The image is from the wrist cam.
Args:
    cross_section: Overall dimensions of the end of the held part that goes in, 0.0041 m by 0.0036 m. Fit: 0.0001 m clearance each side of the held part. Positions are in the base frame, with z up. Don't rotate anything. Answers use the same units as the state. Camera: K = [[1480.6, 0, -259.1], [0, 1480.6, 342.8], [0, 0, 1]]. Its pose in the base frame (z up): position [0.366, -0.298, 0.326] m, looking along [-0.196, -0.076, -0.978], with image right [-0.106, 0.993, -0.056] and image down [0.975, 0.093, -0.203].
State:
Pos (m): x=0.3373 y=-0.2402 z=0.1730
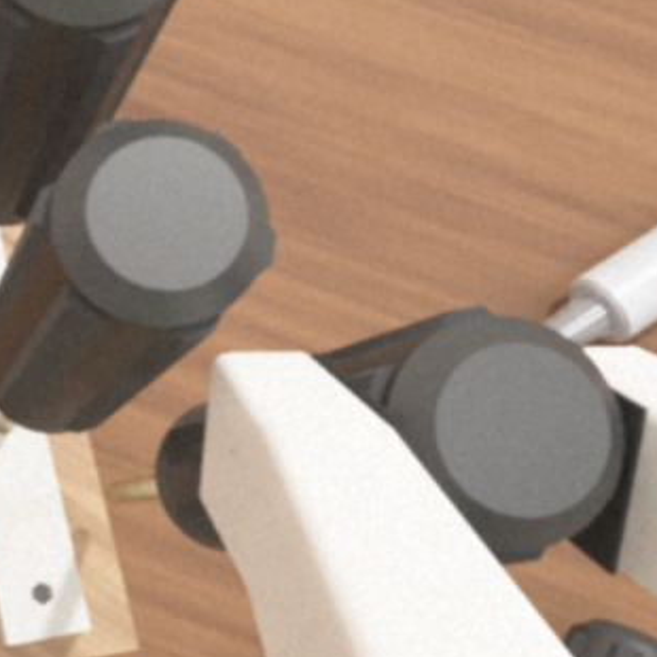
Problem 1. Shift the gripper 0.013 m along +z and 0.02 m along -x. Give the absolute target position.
x=0.3173 y=-0.2402 z=0.1860
